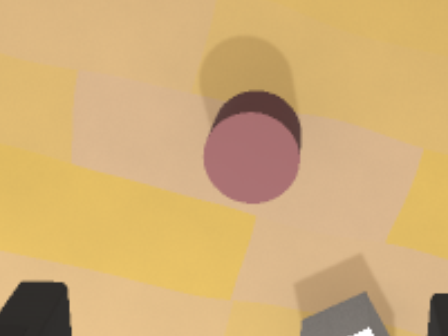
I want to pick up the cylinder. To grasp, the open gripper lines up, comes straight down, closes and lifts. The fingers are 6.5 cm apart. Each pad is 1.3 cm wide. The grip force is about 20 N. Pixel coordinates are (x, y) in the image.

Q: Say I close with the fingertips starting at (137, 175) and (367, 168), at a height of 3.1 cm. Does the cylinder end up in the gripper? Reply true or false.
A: false
